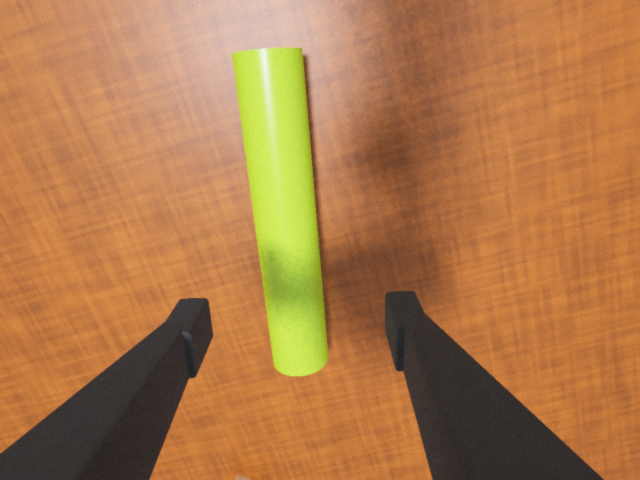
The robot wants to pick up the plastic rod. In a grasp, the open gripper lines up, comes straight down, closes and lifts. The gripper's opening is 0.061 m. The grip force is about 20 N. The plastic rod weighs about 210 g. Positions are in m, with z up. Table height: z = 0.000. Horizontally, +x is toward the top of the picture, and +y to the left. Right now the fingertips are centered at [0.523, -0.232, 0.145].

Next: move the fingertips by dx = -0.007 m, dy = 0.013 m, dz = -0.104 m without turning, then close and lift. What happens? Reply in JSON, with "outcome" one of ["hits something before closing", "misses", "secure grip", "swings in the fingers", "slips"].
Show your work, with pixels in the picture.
Open fingertips: [230, 239] and [335, 235]
Their height above the table: 0.041 m
Way in: clear.
Between the pads: nothing. They close 0.002 m short of it.
Answer: {"outcome": "misses"}
